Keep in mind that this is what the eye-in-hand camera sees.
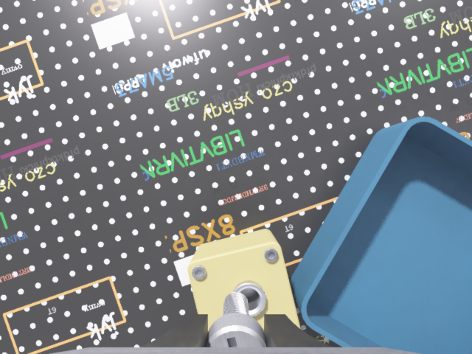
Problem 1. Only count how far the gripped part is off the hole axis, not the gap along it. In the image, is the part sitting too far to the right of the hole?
No
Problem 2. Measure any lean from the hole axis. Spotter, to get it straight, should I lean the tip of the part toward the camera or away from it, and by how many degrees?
Away from the camera, 4°
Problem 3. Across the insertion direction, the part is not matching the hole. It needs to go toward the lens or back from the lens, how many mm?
Back from the lens, 7.0 mm.
